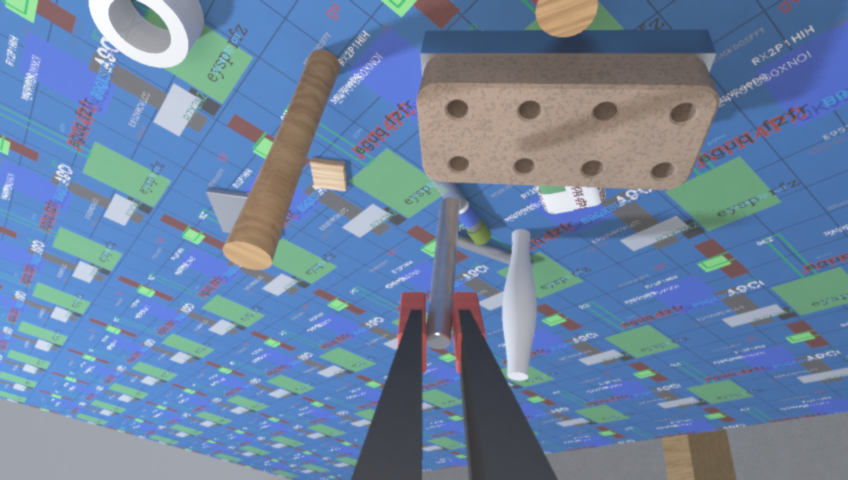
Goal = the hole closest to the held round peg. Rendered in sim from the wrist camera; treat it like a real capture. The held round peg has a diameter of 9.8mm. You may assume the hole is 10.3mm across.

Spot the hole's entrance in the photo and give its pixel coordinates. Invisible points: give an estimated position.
x=459, y=165
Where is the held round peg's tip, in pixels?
x=450, y=204
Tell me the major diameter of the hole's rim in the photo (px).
20 px
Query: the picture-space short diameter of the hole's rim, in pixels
15 px
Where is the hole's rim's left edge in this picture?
x=449, y=163
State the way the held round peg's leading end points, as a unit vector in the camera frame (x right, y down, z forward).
[0.09, -0.68, 0.72]
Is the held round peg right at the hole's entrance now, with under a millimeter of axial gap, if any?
No
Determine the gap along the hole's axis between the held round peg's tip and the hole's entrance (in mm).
29 mm
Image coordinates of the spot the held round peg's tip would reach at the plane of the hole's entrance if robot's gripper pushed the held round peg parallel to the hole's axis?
x=455, y=165
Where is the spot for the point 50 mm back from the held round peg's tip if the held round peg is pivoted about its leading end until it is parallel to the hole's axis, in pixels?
x=437, y=287
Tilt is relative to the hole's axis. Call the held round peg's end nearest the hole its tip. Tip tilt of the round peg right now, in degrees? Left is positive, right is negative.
+2.1°
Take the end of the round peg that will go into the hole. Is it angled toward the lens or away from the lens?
Away from the lens
